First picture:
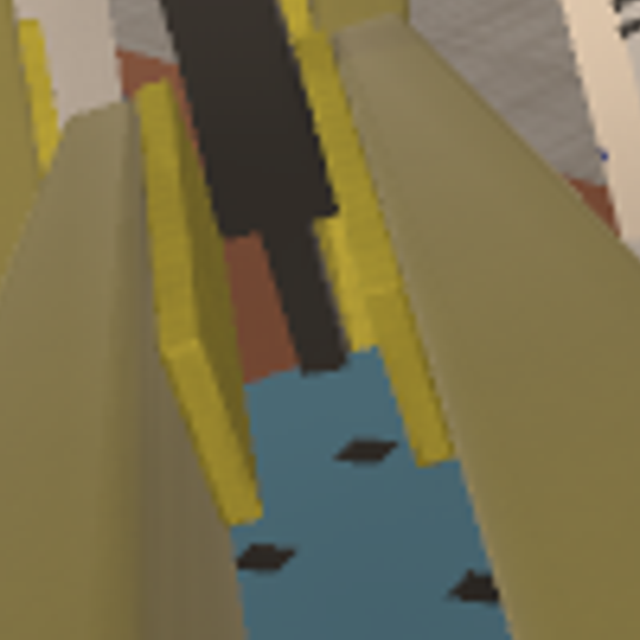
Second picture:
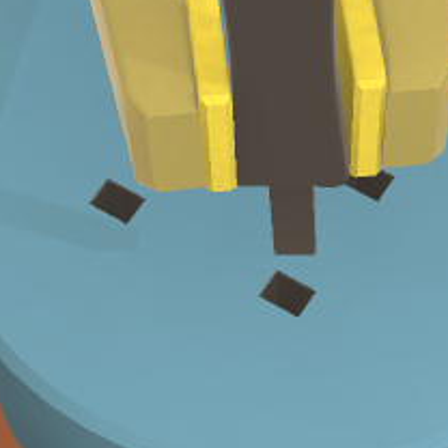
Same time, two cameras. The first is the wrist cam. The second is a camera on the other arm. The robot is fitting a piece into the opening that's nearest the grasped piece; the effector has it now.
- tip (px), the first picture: [326, 364]
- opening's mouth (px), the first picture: [367, 451]
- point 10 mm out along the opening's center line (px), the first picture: [333, 340]
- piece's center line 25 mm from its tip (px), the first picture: [238, 65]
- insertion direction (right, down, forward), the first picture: [0.30, 0.92, 0.23]
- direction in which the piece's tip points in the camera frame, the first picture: [0.29, 0.92, 0.25]
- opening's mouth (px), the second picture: [287, 293]
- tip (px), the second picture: [295, 243]
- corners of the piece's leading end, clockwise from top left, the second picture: [275, 230], [316, 231], [315, 256], [274, 255]
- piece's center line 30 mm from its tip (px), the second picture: [281, 27]
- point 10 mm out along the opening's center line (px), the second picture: [284, 238]
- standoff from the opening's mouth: 8 mm
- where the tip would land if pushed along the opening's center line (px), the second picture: [297, 289]
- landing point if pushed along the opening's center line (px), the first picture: [355, 456]
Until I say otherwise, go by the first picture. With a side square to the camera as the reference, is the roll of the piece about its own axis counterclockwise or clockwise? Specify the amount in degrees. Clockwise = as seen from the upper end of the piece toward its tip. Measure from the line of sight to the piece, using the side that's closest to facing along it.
Can't tell exactly from this view: somewhere between 50° clockwise and 11° counterclockwise. I'd look again from closer, or from another side.
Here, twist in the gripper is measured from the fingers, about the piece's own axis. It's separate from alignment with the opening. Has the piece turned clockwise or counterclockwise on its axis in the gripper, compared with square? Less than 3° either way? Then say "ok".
clockwise
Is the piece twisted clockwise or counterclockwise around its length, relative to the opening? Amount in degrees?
counterclockwise, 30°
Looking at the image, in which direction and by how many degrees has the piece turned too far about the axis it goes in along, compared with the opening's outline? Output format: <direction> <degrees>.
counterclockwise 30
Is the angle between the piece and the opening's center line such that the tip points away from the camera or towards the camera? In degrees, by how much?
away, 1°
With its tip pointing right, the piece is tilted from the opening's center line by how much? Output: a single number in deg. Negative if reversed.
-1
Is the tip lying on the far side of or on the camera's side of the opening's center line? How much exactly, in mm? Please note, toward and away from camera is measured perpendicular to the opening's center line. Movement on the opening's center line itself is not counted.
0 mm
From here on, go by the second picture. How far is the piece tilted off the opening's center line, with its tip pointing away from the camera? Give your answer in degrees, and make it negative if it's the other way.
-1
